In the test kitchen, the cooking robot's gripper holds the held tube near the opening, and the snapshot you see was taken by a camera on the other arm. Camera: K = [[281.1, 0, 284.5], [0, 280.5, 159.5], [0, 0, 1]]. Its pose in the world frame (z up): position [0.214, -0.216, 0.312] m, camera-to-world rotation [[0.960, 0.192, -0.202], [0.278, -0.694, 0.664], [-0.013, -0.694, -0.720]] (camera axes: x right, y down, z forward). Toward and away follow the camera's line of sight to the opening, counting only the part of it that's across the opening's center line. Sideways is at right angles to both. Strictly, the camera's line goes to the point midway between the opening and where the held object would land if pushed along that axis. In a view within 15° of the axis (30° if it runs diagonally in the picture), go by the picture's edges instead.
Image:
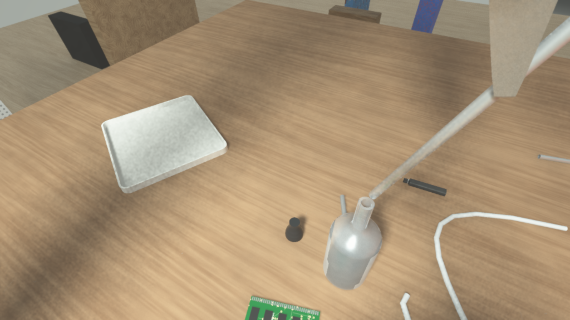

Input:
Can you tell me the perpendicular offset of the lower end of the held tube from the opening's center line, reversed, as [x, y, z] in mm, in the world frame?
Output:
[-3.8, -6.4, 0.0]

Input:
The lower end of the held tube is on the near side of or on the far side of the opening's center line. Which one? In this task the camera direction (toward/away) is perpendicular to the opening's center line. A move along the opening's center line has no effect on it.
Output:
Far side

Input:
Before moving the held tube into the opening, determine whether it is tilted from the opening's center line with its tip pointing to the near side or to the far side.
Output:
Far side

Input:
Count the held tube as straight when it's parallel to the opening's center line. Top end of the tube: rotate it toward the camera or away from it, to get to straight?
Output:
Away

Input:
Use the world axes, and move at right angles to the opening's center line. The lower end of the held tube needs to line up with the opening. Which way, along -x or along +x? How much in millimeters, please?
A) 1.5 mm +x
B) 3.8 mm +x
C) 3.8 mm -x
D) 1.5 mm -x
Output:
C

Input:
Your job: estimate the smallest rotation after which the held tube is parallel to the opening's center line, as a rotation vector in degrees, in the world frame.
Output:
[-5, -18, 0]

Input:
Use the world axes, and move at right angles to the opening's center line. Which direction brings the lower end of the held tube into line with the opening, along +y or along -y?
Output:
-y

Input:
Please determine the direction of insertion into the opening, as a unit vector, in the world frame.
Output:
[0.00, 0.00, -1.00]
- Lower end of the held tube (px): [372, 195]
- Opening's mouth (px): [366, 203]
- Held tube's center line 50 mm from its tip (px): [411, 162]
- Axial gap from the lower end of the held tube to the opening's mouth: 3.7 mm
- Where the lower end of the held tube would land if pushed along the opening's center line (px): [371, 198]
